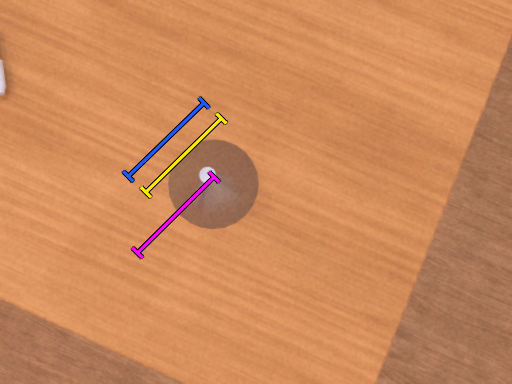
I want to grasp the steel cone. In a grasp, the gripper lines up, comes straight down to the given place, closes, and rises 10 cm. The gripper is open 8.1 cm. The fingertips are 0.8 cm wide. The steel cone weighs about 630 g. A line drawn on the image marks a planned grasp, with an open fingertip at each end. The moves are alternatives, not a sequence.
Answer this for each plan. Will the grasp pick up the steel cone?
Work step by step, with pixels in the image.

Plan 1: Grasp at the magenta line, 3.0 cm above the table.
Open fingertips: (137, 252) and (214, 177)
Way in: a finger hits the steel cone at (215, 176).
Answer: No

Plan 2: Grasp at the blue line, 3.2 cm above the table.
Open fingertips: (128, 176) and (204, 102)
Way in: clear.
Between the pads: nothing. They close 2.5 cm to the side of it.
Answer: No
